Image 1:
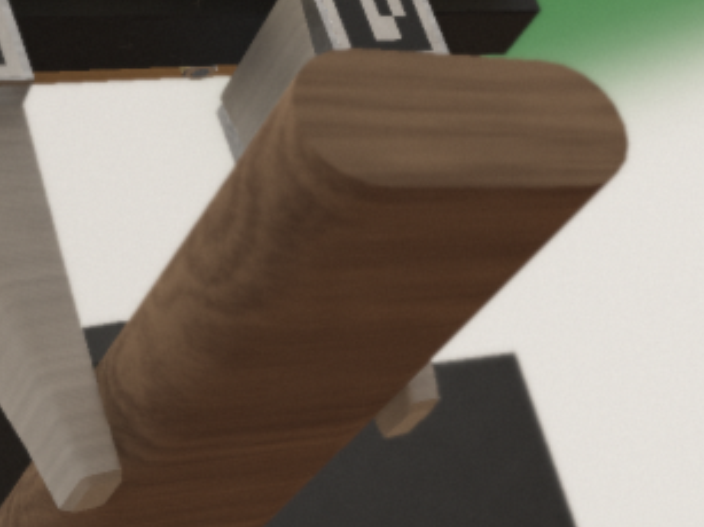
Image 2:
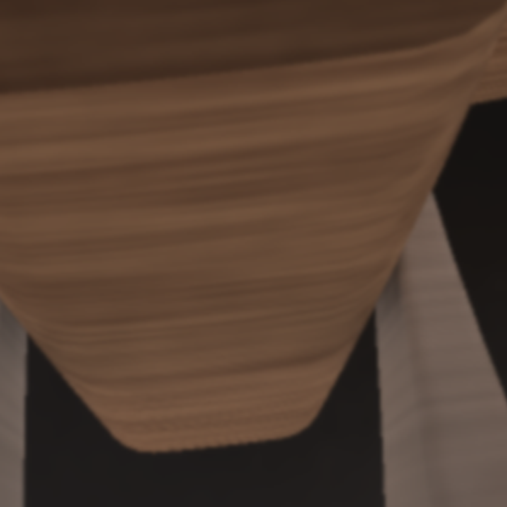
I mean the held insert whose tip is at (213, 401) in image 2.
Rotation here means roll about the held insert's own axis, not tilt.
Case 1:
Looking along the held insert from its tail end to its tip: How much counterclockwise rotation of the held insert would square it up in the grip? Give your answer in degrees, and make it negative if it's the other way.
-5.4
